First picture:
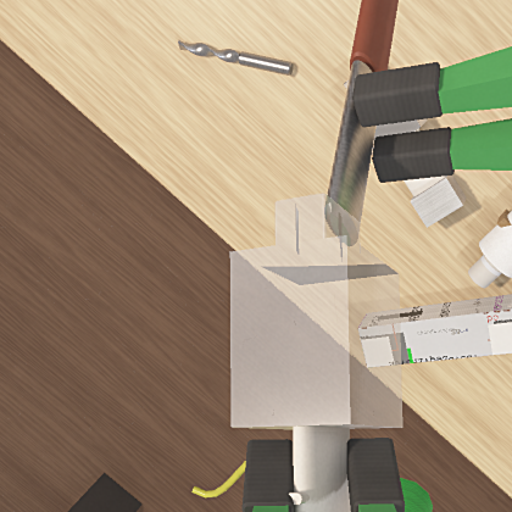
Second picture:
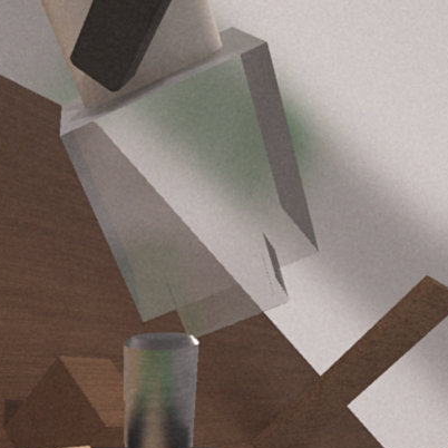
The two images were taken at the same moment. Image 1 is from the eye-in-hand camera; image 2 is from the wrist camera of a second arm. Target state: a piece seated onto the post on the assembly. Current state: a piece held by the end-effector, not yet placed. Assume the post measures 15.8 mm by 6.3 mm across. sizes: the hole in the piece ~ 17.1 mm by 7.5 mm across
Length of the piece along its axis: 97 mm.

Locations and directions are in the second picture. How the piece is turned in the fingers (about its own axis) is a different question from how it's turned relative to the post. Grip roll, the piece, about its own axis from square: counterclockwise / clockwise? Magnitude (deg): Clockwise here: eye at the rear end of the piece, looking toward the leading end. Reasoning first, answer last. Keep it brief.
Across its leading end, its midline runs from [184, 328] to [282, 289]
Square in the fingers, that would run from [186, 316] to [284, 301]
So it's rolled about 25° counterclockwise
So: Counterclockwise, 25 degrees
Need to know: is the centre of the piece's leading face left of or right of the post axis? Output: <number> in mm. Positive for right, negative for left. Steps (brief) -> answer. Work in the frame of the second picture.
Leading end at [233, 309], post at [161, 335]
Gap along the axis ≈ 6.2 mm
Pushed straight on, it lands at [230, 336]
Its miss has a component of 69.4 px right
Scale that way ≈ 4.87 px/mm
Offset = 69.4 / 4.87 = 14.3 mm
So: +14.3
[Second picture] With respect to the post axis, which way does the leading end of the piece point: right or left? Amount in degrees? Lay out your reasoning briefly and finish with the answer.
Leading end at [233, 309]
30 mm back along its center line: [183, 167]
If it were straight, that would be at [247, 152]
The difference has a component of 62.5 px left
At about 5.74 px/mm, that's 62.5 / 5.74 = 10.9 mm
Its rear end leans asin(10.9 / 30) = 21° that way, so its leading end points right
So: Right, 21 degrees
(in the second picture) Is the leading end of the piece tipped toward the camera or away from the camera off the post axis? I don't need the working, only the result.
Away
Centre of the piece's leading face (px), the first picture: [319, 211]
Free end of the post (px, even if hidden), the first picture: [340, 230]
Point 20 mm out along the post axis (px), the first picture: [327, 304]
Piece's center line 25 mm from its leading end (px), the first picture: [321, 329]
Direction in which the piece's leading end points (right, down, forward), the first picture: [-0.01, -1.00, 0.08]
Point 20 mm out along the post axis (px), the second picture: [163, 241]
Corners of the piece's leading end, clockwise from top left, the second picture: [181, 315], [275, 278], [290, 302], [189, 341]
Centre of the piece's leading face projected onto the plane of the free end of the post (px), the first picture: [323, 188]
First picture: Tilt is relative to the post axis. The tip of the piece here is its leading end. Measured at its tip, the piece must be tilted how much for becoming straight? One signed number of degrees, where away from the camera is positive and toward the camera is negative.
+19°
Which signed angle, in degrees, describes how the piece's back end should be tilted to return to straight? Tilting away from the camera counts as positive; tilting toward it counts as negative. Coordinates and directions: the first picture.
-19°
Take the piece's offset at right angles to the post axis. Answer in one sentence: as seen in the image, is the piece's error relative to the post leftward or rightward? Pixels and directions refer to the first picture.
Its error is leftward.
